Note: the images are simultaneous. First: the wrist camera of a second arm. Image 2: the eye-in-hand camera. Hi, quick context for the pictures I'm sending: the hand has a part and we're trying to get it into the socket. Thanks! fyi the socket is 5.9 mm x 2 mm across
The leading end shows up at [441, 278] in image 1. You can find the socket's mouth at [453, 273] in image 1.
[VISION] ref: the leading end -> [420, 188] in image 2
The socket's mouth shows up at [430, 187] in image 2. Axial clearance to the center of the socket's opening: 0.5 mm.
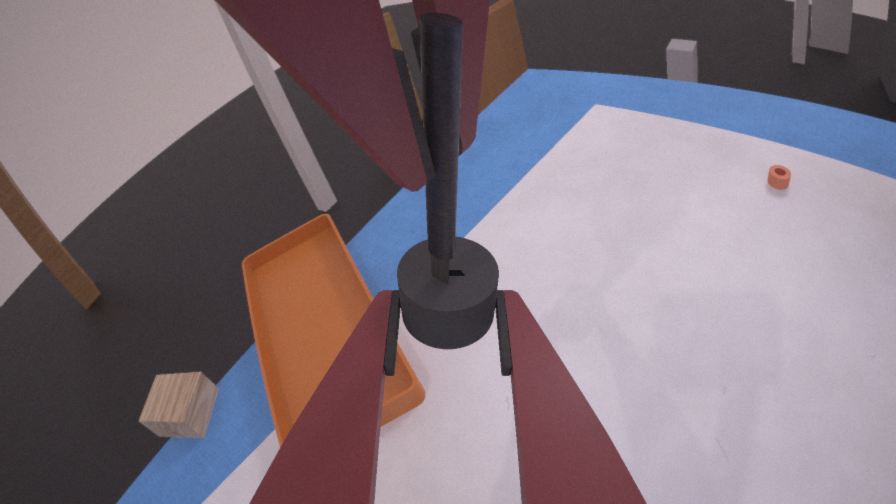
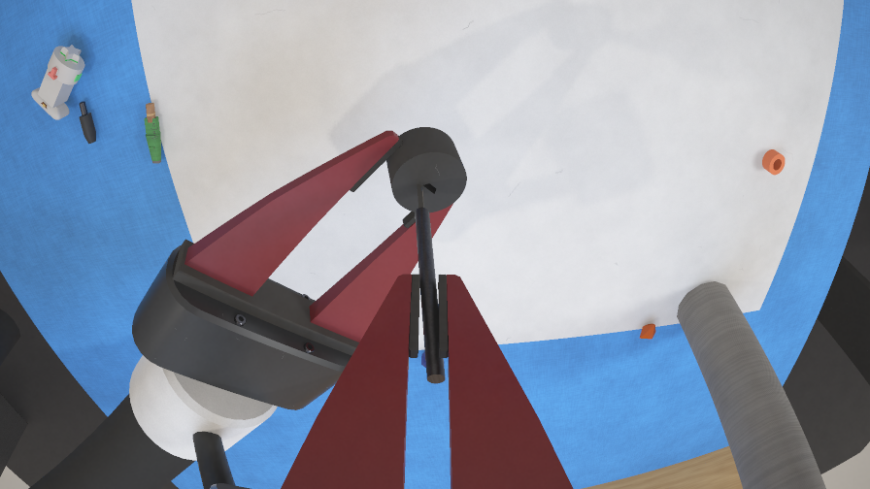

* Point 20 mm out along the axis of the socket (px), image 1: [454, 209]
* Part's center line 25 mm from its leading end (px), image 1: [441, 209]
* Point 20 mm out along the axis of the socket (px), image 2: [443, 228]
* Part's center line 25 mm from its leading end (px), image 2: [425, 249]
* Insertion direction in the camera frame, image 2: [-0.19, -0.70, 0.69]
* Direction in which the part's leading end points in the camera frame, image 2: [-0.08, -0.78, 0.61]
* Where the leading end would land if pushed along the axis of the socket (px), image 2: [419, 187]
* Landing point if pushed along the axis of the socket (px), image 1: [441, 279]

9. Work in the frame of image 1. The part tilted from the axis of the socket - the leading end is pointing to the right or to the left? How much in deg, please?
Left, 1°

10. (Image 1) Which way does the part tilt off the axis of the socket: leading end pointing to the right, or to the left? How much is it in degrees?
Left, 1°

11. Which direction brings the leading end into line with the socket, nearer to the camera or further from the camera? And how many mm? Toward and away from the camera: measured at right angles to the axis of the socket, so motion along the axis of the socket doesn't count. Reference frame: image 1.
Further, 2.2 mm

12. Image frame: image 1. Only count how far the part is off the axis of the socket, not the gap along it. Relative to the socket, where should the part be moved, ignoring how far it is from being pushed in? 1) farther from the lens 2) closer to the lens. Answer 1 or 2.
1

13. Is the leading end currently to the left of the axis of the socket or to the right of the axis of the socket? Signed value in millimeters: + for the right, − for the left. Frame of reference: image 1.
-2.9

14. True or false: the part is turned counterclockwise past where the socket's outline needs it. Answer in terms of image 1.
False

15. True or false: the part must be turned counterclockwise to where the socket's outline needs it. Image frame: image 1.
True

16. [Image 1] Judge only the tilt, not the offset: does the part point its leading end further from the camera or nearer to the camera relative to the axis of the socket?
Further

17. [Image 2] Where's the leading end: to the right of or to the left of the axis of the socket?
Left

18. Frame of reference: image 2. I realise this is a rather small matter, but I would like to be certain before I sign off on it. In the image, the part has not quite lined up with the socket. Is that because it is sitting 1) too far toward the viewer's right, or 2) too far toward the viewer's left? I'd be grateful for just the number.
2

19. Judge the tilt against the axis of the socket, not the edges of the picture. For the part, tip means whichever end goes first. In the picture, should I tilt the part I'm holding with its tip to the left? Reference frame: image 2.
Yes

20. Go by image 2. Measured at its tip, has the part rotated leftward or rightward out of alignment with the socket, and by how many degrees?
Rightward, 8°
